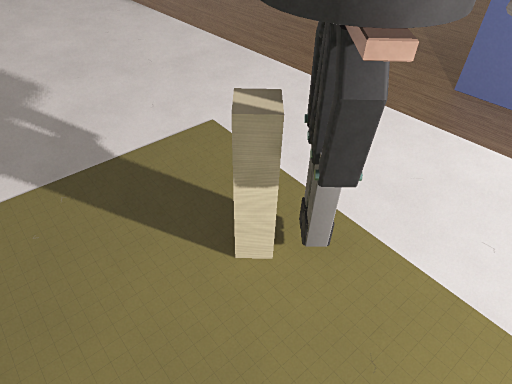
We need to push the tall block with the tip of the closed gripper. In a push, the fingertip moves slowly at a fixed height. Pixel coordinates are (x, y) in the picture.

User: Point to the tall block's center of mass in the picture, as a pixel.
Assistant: (255, 183)
